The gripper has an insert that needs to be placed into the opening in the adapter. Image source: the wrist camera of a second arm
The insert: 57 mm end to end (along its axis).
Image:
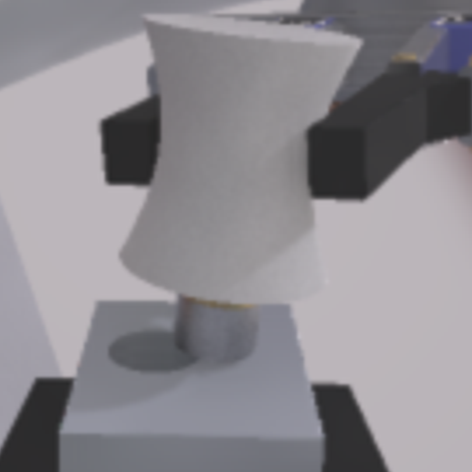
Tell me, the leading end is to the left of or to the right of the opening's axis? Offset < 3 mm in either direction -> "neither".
Right
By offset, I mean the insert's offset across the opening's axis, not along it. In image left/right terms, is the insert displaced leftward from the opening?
No
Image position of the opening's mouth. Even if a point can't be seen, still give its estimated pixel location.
(155,350)
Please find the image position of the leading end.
(213,343)
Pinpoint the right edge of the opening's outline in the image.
(202,351)
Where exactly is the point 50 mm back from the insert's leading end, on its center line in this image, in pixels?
(246,68)
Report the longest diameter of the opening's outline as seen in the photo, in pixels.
95 px
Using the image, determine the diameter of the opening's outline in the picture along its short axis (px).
42 px
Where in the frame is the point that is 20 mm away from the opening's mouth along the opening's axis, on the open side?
(156,245)
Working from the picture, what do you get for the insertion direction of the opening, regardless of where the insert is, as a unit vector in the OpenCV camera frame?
[-0.01, 0.97, 0.22]
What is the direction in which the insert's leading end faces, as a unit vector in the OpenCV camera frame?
[-0.11, 0.97, 0.21]
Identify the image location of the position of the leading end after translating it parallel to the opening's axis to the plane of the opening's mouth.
(213,353)
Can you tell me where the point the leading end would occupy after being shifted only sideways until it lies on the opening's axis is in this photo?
(155,340)
